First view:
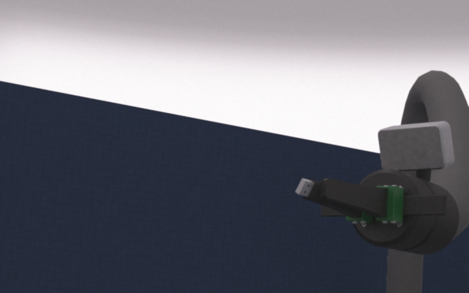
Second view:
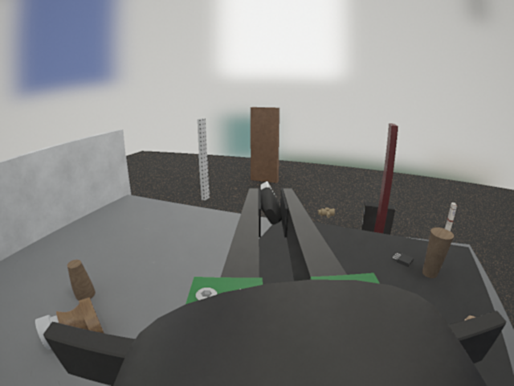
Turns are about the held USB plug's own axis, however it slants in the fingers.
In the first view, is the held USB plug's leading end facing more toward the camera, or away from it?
Toward
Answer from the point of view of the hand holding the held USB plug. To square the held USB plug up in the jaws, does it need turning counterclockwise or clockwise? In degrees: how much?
Clockwise, 30 deg
